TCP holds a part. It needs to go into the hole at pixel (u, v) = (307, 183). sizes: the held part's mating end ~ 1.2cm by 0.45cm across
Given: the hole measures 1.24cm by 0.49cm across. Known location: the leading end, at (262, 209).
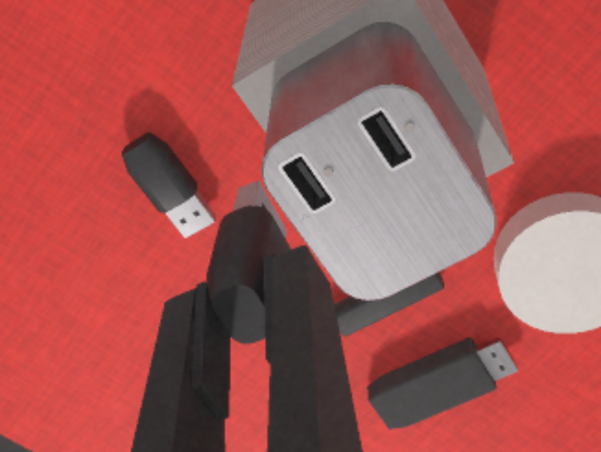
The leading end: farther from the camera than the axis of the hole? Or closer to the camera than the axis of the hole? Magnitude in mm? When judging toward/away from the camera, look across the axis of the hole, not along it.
closer, 6 mm

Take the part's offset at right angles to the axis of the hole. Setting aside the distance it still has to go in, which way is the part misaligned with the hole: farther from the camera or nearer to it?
Nearer

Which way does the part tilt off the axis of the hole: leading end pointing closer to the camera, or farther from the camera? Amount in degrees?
farther, 1 degree
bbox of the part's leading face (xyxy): [237, 179, 287, 239]
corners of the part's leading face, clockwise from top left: (237, 188), (258, 179), (287, 231), (266, 239)
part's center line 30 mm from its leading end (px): (246, 297)
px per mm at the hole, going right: 4.8
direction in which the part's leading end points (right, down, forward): [0.10, -0.48, 0.87]
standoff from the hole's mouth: 24 mm
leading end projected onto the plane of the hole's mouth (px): (270, 152)
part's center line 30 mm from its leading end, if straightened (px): (251, 300)
